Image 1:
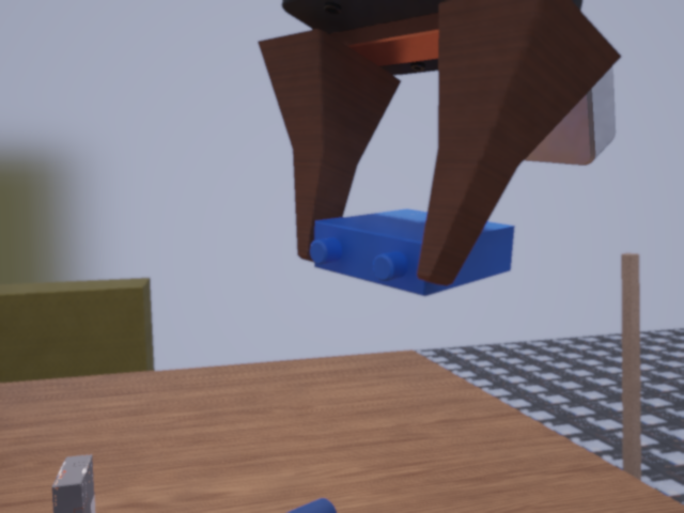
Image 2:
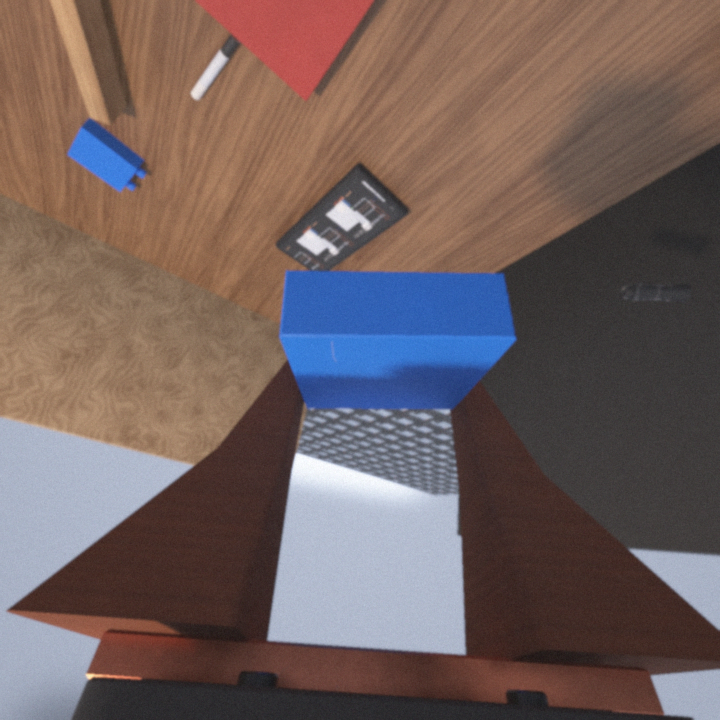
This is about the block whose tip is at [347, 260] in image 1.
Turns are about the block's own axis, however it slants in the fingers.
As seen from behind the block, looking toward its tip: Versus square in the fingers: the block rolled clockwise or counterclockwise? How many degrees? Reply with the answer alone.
counterclockwise, 4°
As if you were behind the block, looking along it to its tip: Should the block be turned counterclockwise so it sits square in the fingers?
no
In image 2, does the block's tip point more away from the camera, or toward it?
away
